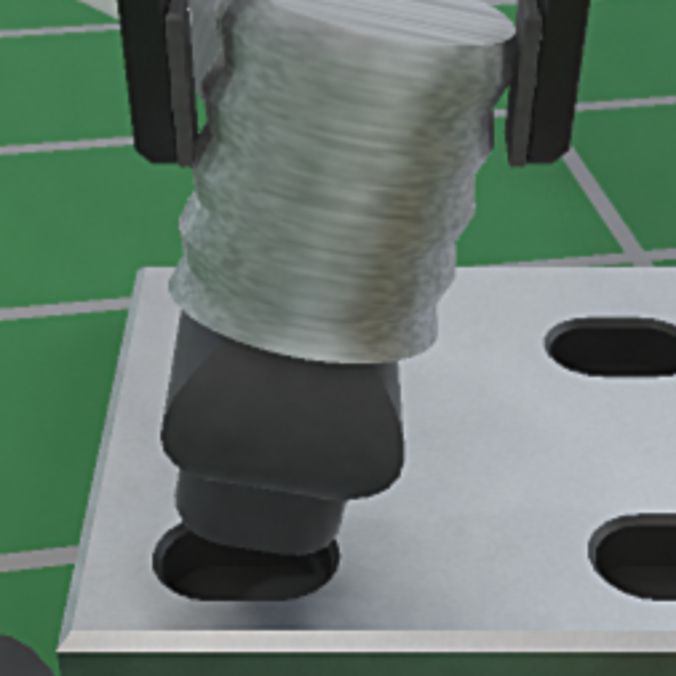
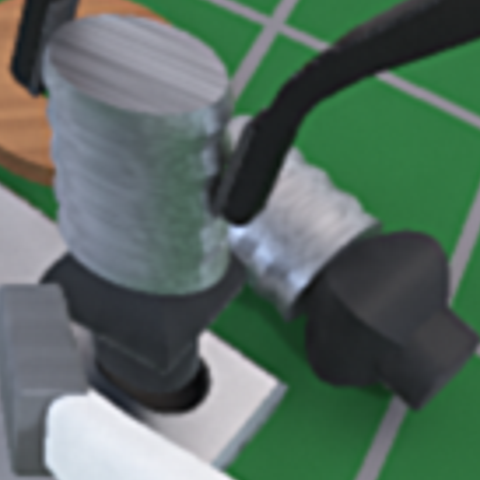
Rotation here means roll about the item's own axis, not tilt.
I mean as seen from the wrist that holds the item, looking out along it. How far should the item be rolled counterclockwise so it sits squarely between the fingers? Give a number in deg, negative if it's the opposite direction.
-0.1
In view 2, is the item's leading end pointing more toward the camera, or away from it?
away
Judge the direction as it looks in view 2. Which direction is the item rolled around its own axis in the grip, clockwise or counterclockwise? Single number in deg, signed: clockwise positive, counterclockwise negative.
-0.1
